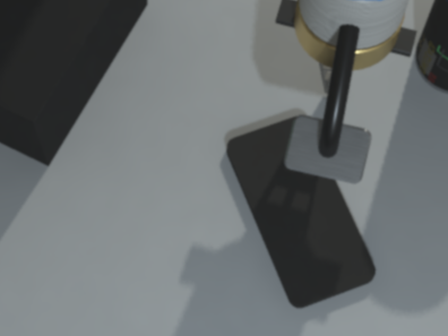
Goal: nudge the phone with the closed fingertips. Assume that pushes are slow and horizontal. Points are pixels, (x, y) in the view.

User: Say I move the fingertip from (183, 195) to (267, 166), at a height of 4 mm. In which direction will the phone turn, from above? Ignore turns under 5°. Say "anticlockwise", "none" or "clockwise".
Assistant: clockwise
